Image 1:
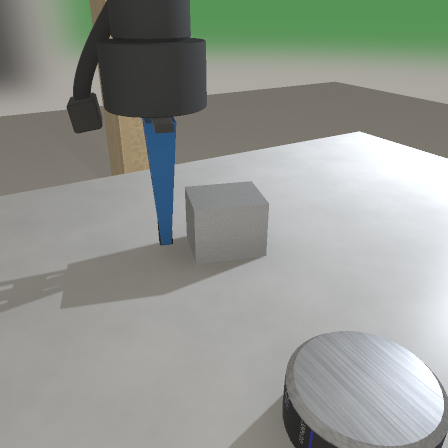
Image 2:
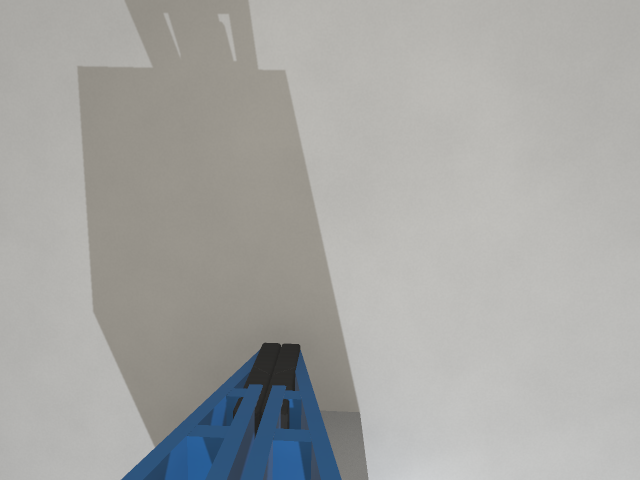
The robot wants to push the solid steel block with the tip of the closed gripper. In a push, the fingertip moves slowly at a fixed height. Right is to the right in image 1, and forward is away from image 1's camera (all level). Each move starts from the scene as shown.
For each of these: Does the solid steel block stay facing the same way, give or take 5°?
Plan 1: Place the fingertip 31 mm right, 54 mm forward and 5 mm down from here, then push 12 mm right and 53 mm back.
No.
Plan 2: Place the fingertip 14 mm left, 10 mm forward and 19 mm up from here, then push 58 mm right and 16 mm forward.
No.
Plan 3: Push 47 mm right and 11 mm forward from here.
Yes.
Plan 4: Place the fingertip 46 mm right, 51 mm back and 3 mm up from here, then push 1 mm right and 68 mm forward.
No.
